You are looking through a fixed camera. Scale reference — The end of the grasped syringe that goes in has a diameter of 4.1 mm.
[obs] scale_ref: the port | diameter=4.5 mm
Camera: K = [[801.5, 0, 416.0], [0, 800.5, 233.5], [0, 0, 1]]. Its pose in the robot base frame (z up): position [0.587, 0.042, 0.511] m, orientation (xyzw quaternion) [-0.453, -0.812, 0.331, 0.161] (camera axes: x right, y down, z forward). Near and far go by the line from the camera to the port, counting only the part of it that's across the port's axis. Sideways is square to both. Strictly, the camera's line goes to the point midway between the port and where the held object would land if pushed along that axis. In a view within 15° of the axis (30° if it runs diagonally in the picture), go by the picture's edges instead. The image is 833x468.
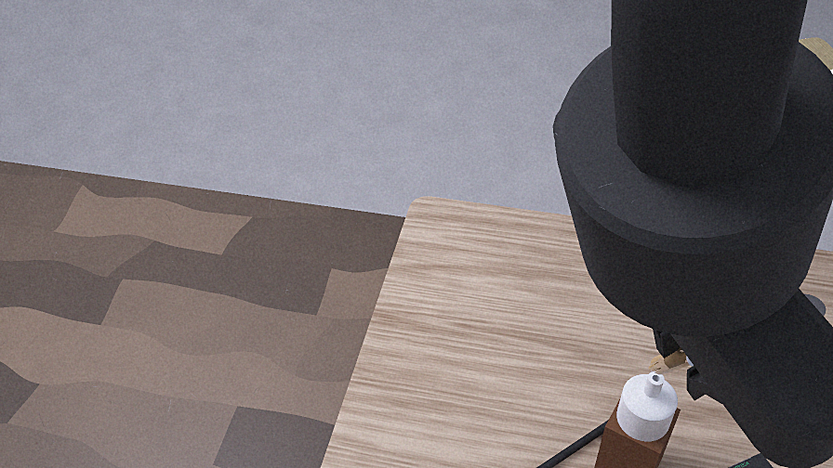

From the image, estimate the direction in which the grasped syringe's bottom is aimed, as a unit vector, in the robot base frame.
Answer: [-0.37, -0.28, -0.89]
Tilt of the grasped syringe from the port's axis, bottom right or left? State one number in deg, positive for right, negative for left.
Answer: -13
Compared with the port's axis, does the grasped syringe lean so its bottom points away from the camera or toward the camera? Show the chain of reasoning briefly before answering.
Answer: Bottom at (651, 368)
50 mm back along its center line: (679, 357)
If it were straight, that would be at (668, 315)
The difference has a component of 30.1 px toward the camera
At about 1.5 px/mm, that's 30.1 / 1.5 = 20.1 mm
Its upper end leans asin(20.1 / 50) = 24° that way, so its bottom points away from the camera
Answer: Away
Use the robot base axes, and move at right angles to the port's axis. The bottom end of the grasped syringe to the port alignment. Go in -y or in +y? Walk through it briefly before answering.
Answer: Move right ≈ 4.1 mm, along [-0.13, 0.99, 0.00]
Move away from the camera ≈ 1.5 mm, along [-0.99, -0.13, 0.00]
y: 4.1 × 0.99 + 1.5 × -0.13 = 3.9 mm
Answer: +y
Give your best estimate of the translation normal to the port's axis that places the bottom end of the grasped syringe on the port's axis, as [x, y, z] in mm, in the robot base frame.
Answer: [-2.0, 3.9, 0.0]
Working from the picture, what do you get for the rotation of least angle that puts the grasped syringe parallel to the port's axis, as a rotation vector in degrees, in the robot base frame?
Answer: [17, -22, 0]
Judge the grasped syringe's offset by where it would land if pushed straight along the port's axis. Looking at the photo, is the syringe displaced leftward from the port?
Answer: Yes
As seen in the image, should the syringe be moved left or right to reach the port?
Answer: Right
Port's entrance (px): (656, 378)
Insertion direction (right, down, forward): [0.04, 0.68, 0.73]
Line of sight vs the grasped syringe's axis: 18 degrees
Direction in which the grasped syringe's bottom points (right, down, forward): [-0.01, 0.27, 0.96]
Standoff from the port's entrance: 9.6 mm
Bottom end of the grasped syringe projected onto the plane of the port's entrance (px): (648, 377)
